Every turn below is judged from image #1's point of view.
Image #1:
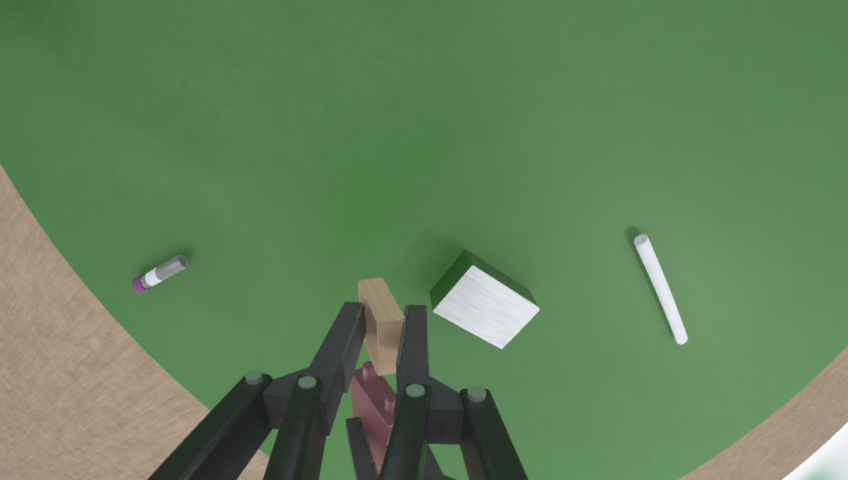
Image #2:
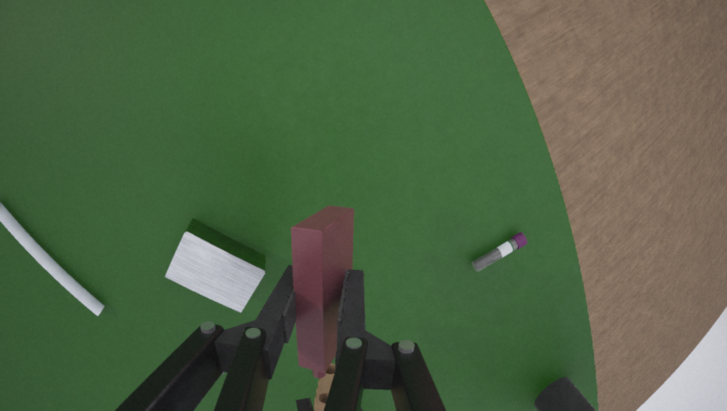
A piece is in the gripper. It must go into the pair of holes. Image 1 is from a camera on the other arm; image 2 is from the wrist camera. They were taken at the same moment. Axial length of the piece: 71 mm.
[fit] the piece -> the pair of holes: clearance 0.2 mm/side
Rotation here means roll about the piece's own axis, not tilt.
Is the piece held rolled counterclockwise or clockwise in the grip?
counterclockwise

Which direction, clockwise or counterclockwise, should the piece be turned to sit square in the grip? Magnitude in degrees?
15° clockwise
